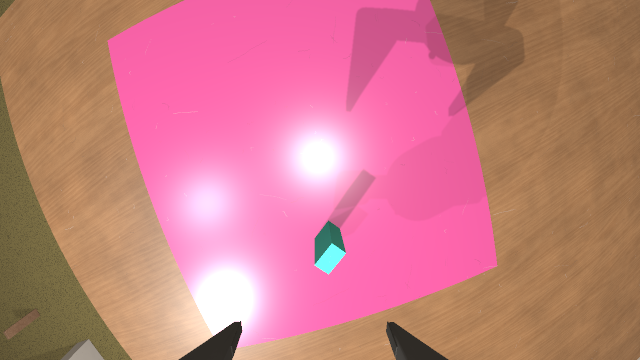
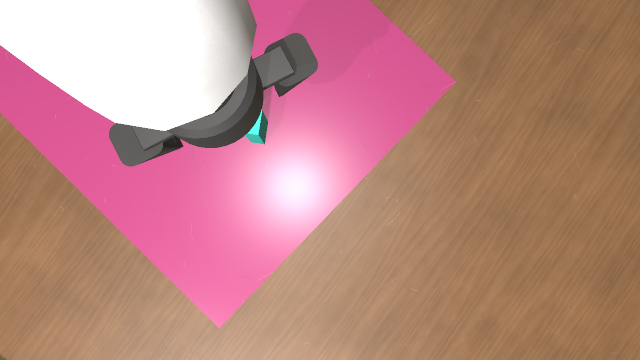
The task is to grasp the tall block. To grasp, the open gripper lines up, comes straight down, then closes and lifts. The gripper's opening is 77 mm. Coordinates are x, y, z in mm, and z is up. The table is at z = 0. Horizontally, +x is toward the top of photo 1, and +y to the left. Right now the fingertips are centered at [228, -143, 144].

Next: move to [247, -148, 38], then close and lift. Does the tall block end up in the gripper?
No
